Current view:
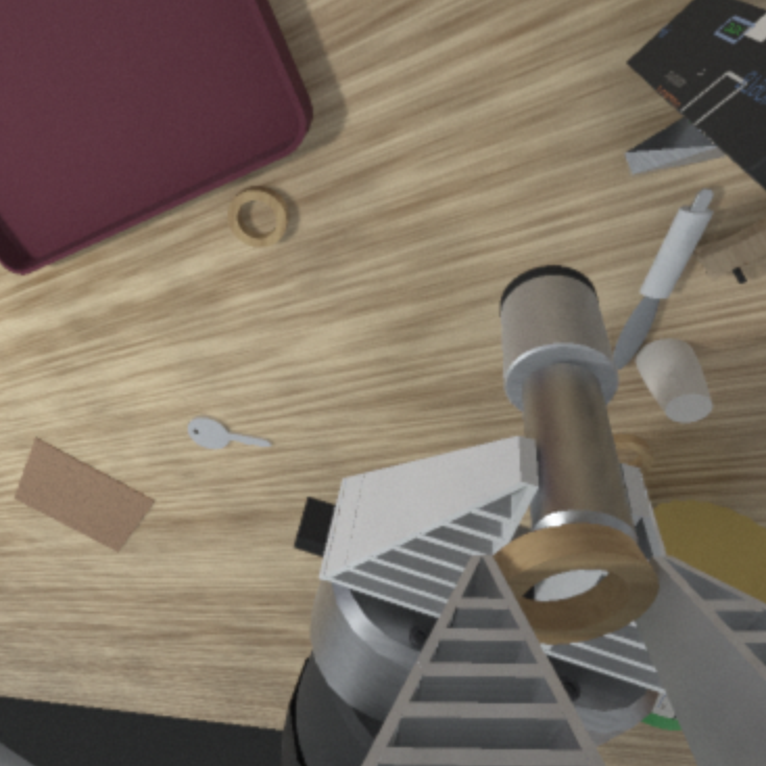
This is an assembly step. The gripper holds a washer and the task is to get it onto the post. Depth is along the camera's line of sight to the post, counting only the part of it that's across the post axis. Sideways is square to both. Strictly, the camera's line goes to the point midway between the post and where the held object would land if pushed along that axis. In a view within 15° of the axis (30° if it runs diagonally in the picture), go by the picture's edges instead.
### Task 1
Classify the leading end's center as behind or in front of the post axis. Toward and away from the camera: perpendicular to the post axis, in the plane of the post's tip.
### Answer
in front
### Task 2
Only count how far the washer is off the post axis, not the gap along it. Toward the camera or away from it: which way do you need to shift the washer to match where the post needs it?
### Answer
Away
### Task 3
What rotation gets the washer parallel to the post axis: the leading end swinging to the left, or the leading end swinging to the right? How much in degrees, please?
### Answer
18° right
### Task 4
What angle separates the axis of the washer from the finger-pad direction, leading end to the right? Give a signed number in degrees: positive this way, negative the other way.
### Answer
0
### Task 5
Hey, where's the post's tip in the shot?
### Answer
(584, 549)
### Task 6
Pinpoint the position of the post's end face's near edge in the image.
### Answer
(582, 526)
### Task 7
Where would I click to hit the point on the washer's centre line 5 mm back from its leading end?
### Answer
(570, 597)
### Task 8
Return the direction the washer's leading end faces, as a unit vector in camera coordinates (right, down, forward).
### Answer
[0.02, -0.57, 0.82]
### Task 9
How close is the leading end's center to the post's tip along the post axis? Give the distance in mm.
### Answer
6.5 mm
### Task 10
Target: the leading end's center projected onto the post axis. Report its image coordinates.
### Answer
(589, 580)
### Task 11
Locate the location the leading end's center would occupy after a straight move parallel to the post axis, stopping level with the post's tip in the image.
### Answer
(554, 540)
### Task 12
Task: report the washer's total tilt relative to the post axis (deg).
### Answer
18
